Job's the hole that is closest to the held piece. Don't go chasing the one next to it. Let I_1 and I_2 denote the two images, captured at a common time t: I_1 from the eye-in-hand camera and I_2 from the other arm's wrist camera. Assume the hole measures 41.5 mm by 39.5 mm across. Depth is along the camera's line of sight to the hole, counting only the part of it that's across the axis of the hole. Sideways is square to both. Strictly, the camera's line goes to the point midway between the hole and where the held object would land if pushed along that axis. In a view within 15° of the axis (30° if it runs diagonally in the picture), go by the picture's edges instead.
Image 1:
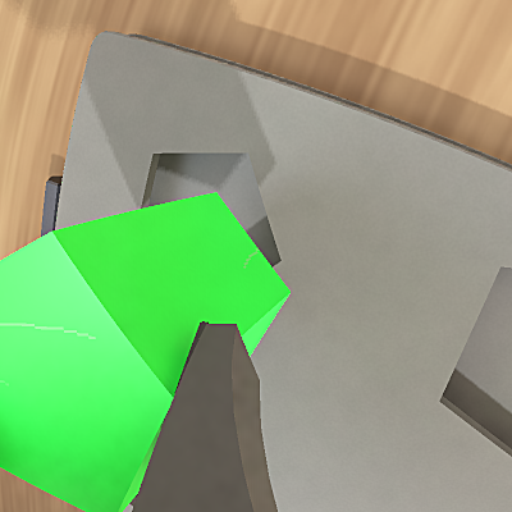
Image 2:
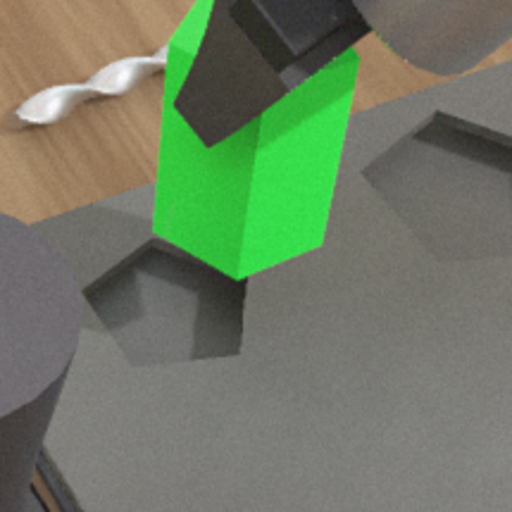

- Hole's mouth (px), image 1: [200, 227]
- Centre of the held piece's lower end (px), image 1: [194, 291]
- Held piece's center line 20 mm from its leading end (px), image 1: [144, 321]
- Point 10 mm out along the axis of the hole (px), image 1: [179, 237]
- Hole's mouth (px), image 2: [171, 303]
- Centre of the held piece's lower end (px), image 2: [237, 220]
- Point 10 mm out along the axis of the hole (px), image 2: [174, 275]
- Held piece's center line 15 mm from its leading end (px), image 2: [244, 167]
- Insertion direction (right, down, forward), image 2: [-0.09, 0.59, 0.80]
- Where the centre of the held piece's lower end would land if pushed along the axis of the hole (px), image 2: [224, 292]
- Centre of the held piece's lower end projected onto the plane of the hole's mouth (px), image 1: [246, 258]

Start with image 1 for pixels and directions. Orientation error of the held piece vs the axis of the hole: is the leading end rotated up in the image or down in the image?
Down

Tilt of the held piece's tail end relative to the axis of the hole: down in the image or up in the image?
Up

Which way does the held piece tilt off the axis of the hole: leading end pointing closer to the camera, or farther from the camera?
Farther

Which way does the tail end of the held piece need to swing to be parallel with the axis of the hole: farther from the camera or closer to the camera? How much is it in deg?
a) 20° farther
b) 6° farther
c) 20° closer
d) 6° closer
b

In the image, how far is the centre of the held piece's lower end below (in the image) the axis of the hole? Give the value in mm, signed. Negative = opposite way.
11.4

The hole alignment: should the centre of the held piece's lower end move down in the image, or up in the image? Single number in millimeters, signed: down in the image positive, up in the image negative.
-11.4

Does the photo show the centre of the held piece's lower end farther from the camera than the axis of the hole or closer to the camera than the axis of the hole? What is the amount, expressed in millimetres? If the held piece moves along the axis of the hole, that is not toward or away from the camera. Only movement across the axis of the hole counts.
7.3 mm closer

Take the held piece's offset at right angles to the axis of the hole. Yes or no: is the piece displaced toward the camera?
Yes

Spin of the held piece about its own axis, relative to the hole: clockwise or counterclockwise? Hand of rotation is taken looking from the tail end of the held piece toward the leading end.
Counterclockwise

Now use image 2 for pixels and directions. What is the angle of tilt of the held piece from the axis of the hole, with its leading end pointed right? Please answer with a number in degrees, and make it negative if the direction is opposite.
1

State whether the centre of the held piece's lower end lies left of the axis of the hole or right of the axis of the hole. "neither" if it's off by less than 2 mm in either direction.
Right

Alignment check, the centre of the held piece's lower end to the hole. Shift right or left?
Left
